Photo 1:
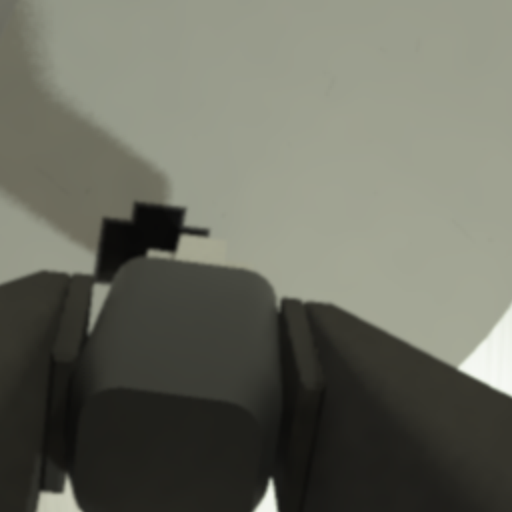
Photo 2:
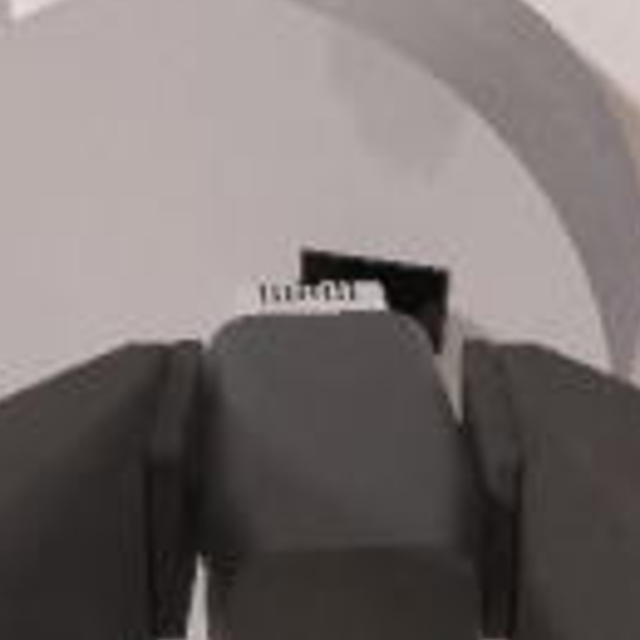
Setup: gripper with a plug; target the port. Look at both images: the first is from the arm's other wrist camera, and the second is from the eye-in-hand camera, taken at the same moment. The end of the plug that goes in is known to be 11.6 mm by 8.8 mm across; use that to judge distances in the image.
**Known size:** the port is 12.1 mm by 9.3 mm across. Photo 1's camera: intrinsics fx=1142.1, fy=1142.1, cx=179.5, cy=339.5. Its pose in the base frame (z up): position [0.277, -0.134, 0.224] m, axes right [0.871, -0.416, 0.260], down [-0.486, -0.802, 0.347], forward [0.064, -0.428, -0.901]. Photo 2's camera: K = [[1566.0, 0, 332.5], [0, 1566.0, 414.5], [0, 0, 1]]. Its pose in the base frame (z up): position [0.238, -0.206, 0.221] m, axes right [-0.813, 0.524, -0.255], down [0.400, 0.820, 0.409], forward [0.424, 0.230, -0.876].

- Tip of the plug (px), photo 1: (198, 285)
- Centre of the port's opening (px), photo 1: (151, 256)
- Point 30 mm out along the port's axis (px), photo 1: (228, 347)
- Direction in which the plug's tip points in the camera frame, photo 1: [0.06, -0.33, 0.94]
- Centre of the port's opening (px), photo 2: (372, 302)
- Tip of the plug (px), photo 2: (306, 322)
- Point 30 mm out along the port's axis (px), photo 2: (268, 456)
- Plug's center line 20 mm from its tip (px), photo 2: (322, 428)
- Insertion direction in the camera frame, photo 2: [0.26, -0.41, 0.88]
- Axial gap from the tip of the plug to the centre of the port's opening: 7.8 mm
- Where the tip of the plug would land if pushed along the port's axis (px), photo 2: (331, 289)
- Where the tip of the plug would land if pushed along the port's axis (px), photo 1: (179, 264)
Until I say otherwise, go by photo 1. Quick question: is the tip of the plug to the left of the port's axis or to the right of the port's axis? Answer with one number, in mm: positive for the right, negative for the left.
3.4
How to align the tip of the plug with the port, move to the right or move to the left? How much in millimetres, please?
3.4 mm left
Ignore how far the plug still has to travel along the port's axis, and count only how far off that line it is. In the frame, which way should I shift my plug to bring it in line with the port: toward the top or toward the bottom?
top
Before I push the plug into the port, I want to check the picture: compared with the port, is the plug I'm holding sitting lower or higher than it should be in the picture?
lower
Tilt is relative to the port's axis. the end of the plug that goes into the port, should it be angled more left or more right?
left
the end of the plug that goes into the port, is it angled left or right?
right
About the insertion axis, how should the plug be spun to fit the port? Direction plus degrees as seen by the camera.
CW 4°
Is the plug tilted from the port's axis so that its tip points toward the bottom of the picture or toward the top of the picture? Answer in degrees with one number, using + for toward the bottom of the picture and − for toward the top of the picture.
2
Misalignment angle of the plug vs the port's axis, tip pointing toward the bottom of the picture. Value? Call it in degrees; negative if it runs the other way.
2
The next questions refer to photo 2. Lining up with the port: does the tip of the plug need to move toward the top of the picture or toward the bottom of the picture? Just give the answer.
Down
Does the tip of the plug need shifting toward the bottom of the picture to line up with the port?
Yes
